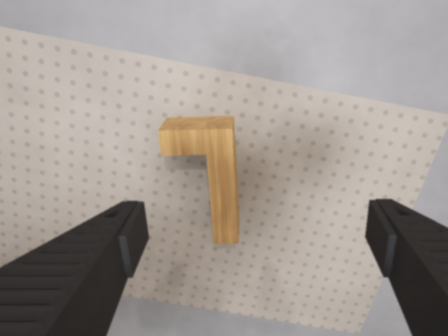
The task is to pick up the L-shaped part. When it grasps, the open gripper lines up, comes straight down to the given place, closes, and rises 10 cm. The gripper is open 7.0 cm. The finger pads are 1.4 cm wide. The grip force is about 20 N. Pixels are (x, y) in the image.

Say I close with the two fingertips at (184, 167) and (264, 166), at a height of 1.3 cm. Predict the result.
It's held firmly, and lifts cleanly.
